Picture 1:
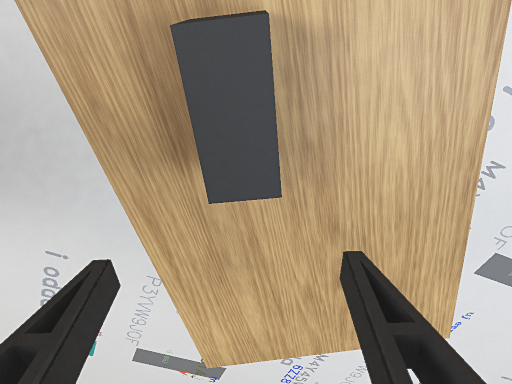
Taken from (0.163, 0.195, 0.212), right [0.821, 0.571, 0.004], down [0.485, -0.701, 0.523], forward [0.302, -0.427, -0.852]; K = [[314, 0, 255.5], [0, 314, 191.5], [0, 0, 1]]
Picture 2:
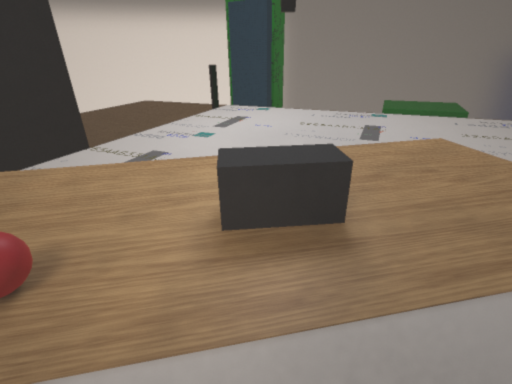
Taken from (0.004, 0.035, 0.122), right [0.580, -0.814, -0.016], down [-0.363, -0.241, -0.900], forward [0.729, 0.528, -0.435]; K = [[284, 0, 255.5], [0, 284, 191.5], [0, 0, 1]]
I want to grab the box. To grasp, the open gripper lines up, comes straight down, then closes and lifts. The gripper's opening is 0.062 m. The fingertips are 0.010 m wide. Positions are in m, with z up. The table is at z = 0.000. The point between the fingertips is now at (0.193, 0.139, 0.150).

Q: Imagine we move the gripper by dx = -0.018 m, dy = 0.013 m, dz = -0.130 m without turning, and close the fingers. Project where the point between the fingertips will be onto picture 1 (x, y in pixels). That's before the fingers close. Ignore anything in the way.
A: (230, 82)

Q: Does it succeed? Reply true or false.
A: true
